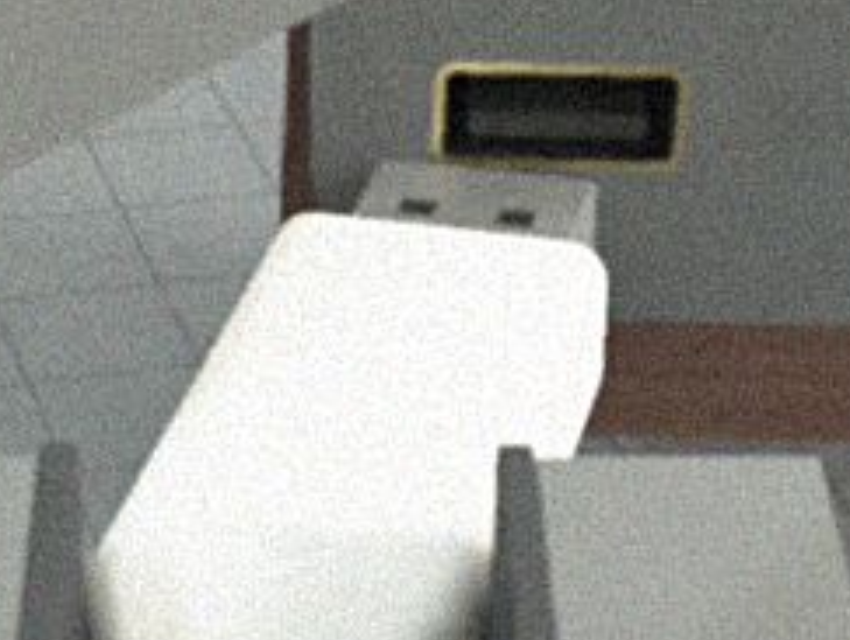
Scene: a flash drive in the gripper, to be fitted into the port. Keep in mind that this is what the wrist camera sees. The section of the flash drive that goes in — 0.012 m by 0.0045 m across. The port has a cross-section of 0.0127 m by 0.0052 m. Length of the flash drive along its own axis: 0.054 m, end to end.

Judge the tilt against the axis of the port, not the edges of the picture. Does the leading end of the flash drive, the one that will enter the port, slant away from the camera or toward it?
away
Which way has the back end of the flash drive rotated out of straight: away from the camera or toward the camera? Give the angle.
Toward the camera, 2.9°
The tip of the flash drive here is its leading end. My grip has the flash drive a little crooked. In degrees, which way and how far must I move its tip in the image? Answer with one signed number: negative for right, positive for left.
13.9°
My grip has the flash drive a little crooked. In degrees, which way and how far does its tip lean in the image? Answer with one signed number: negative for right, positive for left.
-13.9°
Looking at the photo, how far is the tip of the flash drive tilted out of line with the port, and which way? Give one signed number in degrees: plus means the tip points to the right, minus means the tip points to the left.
13.9°
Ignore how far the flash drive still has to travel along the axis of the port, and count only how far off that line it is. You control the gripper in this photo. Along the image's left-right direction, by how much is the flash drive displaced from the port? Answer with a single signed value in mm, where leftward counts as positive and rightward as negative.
+4.5 mm
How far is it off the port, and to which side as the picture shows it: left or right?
4.5 mm to the left
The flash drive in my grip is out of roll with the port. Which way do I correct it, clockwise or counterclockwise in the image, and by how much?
Clockwise, by 1.5°.
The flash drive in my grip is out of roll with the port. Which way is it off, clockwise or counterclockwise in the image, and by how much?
Counterclockwise, by 1.5°.
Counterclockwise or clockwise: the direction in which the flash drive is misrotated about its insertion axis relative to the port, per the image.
counterclockwise
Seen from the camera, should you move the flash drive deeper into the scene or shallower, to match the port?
Shallower
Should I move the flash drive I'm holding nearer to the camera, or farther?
I should move it nearer.
